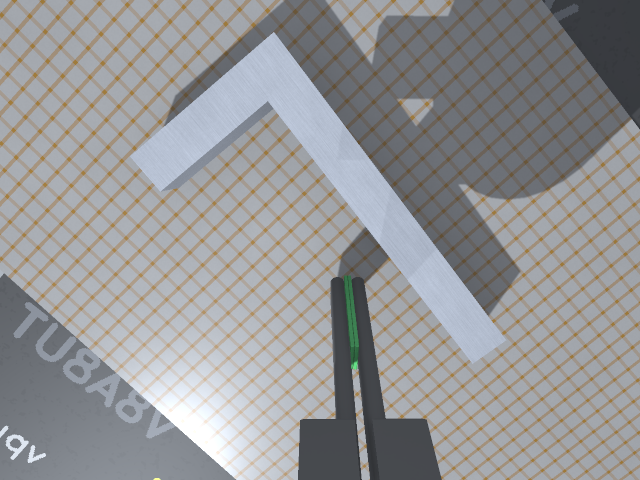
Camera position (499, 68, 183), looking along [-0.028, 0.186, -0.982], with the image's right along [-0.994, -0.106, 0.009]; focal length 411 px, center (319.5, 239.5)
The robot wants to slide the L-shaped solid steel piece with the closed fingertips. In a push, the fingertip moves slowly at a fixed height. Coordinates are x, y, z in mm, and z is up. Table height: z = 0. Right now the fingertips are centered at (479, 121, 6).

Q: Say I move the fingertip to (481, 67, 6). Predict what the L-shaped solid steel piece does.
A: It slides, and turns counterclockwise by about 20° (seen from above).
